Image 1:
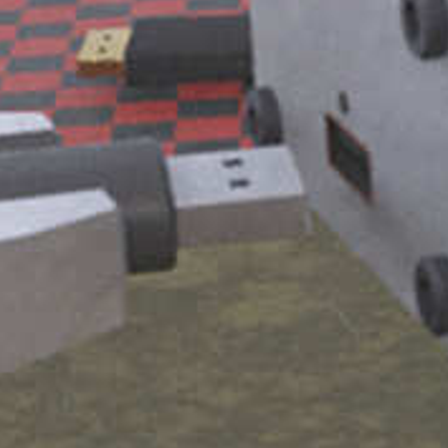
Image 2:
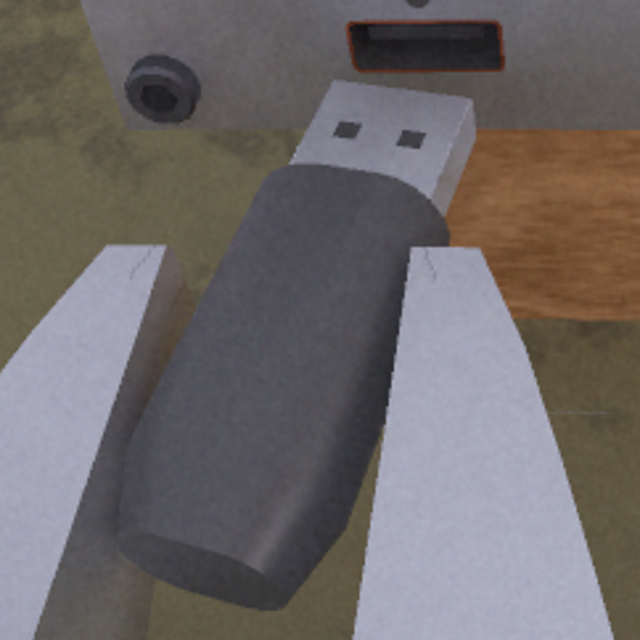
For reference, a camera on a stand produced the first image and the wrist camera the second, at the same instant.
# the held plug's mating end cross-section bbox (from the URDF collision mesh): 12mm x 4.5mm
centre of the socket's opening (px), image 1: x=348, y=157
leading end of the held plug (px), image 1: x=300, y=189
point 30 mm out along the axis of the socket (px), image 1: x=24, y=209
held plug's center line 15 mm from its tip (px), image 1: x=136, y=206
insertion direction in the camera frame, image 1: [0.97, -0.15, 0.17]
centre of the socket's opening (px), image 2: x=425, y=46
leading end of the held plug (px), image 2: x=405, y=107
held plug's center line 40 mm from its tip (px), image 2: x=213, y=539
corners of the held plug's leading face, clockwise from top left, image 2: x=333, y=77, x=473, y=96, x=477, y=137, x=341, y=118
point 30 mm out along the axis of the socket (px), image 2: x=364, y=339
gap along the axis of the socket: 4.3 mm
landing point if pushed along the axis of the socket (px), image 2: x=412, y=73
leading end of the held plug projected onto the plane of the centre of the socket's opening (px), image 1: x=345, y=182

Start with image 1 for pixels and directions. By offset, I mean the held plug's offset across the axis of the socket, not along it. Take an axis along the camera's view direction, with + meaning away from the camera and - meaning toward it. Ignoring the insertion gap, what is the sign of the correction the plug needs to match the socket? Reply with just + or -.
-

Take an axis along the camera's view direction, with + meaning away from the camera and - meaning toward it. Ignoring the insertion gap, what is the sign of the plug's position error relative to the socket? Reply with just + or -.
+

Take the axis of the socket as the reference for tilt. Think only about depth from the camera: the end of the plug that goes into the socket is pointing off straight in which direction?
Toward the camera

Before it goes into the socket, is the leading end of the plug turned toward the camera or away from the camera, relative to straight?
toward

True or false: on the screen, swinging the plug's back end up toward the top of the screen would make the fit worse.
True

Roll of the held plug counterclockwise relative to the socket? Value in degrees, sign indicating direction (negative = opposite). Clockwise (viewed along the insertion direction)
-1
